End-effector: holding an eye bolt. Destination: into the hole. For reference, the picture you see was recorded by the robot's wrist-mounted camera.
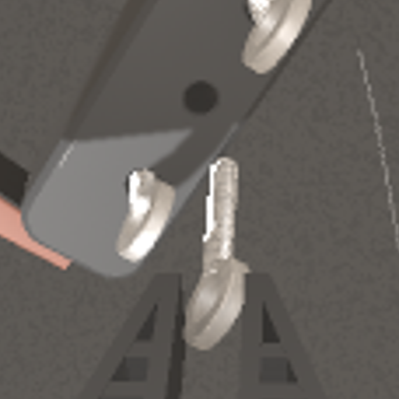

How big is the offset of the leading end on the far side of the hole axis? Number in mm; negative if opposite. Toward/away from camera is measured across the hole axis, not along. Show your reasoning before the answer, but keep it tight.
Leading end at (224, 167), hole at (201, 99)
Gap along the axis ≈ 0.5 mm
Pushed straight in, it lands at (224, 166)
Its miss has a component of 70.6 px further from the camera
Scale that way ≈ 6.21 px/mm
Offset = 70.6 / 6.21 = 11.4 mm
So: +11.4

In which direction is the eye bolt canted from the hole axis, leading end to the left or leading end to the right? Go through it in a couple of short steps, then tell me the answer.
Leading end at (224, 167)
30 mm back along its center line: (215, 295)
If it were straight, that would be at (246, 262)
The difference has a component of 38.5 px to the left
At about 7.95 px/mm, that's 38.5 / 7.95 = 4.8 mm
Its rear end leans asin(4.8 / 30) = 9° that way, so its leading end points to the right
So: Right

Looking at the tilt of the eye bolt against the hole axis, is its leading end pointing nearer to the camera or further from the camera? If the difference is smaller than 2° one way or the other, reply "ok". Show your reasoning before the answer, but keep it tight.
Leading end at (224, 167)
30 mm back along its center line: (215, 295)
If it were straight, that would be at (246, 262)
The difference has a component of 28.2 px further from the camera
At about 6.85 px/mm, that's 28.2 / 6.85 = 4.1 mm
Its rear end leans asin(4.1 / 30) = 8° that way, so its leading end points nearer to the camera
So: Nearer
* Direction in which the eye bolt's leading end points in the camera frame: [0.07, -0.61, 0.79]
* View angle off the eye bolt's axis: 33°
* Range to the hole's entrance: 13.7 cm
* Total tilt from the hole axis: 12°
